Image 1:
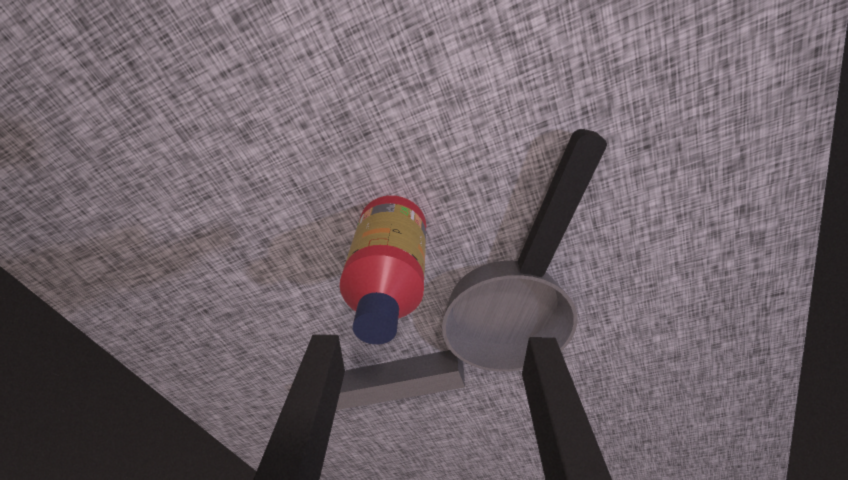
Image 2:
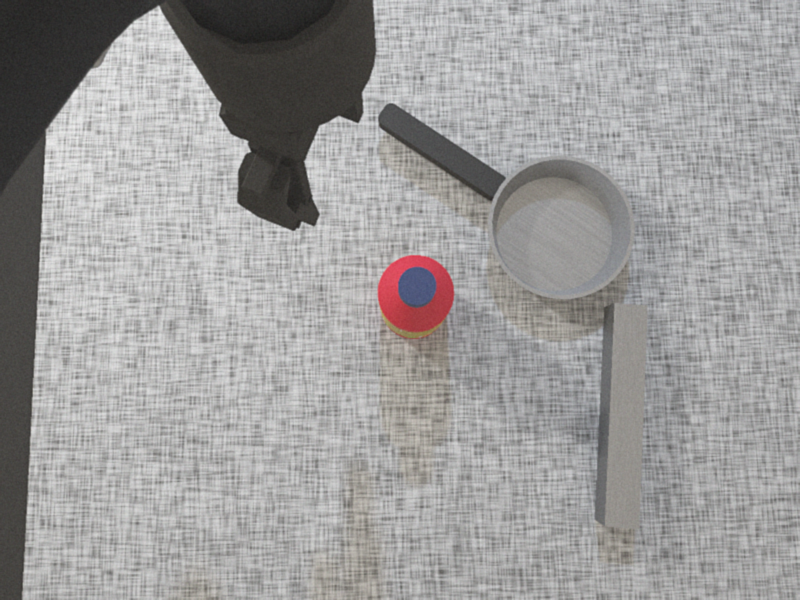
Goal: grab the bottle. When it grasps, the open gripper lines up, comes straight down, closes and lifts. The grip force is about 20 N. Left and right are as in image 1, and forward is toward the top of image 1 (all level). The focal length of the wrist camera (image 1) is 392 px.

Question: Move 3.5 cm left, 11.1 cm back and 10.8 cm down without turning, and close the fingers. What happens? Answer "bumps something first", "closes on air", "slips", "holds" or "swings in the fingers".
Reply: closes on air

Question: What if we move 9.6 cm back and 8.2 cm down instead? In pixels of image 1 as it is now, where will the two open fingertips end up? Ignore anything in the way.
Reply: [385, 355] and [480, 356]

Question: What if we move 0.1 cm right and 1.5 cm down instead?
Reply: [353, 321] and [520, 323]

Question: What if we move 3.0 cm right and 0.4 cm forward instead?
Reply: [432, 346] and [620, 349]

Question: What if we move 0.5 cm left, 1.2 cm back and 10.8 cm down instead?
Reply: [373, 221] and [478, 222]

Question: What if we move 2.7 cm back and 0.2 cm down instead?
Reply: [351, 398] and [514, 401]

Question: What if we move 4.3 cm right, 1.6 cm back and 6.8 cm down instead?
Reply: [458, 270] and [581, 271]
